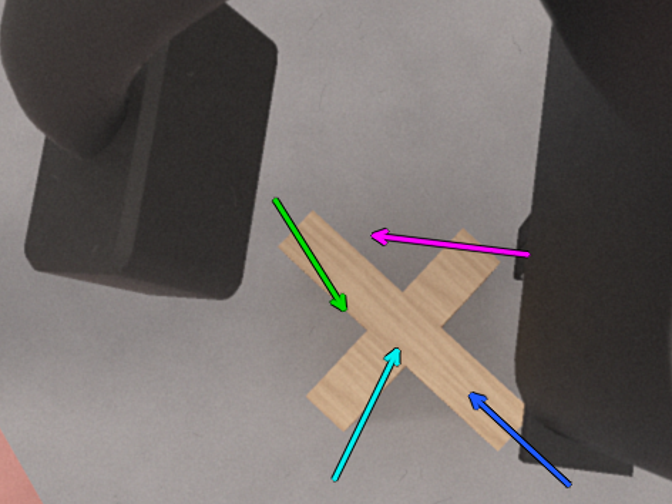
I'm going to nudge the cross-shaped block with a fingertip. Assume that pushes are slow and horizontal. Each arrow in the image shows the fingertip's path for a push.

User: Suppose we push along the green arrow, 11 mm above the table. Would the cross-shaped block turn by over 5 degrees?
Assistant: Yes
